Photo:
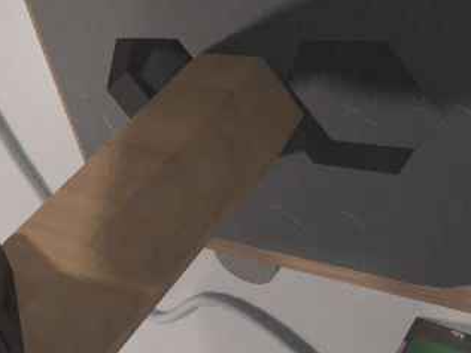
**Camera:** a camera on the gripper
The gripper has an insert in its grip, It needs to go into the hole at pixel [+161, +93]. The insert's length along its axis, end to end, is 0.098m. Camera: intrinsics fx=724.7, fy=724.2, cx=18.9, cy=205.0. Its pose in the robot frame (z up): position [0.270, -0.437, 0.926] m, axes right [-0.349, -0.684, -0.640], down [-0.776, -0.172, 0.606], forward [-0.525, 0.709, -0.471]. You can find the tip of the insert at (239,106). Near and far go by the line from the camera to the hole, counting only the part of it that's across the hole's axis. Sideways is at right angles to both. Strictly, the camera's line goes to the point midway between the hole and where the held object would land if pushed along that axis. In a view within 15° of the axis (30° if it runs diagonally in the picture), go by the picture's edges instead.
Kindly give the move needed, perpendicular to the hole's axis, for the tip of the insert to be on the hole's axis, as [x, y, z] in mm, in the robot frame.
[1.2, 15.7, 0.0]
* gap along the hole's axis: 0.1 mm
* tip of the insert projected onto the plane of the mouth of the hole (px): (239,105)
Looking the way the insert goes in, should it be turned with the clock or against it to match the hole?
Against it
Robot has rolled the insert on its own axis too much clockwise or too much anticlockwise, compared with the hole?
clockwise
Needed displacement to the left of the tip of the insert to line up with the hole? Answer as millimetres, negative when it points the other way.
11.3
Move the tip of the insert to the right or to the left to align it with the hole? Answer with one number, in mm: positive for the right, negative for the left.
-11.3
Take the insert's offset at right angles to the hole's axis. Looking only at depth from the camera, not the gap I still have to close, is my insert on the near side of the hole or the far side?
It's on the near side.
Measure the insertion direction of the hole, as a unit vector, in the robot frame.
[0.00, 0.00, -1.00]
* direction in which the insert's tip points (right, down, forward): [0.64, -0.61, 0.47]
